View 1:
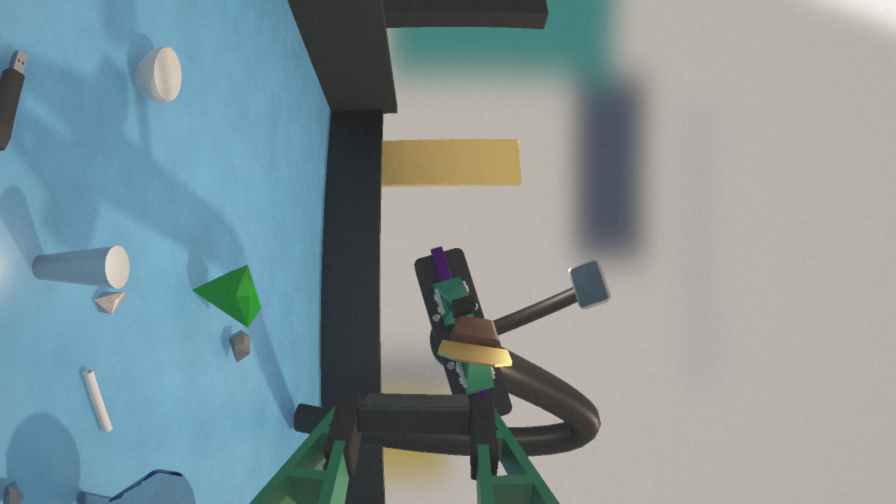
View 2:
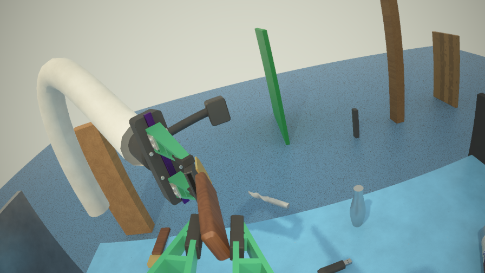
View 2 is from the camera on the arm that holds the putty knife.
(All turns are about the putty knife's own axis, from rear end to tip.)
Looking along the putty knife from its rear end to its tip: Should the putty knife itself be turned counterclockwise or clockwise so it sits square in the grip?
Clockwise
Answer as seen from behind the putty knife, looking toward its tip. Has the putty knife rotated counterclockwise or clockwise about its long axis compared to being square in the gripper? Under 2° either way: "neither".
Counterclockwise
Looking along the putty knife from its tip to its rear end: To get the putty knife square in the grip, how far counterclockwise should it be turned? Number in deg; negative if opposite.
27
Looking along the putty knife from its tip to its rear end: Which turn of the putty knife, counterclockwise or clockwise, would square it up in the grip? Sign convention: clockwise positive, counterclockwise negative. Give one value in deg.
-27
